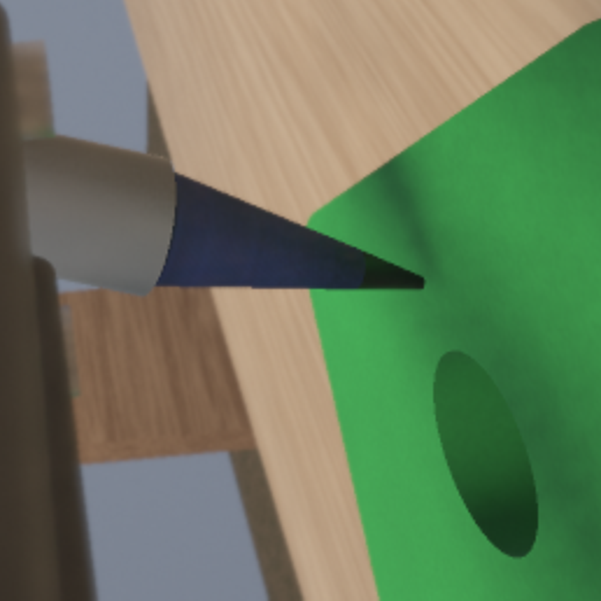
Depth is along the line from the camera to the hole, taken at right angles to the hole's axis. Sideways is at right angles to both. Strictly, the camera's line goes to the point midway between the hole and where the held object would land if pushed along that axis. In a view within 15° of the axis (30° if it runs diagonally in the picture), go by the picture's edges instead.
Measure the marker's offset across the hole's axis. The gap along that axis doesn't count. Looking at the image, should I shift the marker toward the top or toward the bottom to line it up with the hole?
Shift it toward the bottom of the image.

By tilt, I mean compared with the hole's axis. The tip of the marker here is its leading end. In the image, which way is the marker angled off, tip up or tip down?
Tip down

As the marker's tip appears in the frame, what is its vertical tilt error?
Tip tilted down

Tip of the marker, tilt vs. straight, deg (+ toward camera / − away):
-12°

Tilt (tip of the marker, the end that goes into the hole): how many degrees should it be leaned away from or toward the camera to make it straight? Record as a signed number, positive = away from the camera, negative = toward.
-12°

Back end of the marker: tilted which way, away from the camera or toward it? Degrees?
Toward the camera, 12°
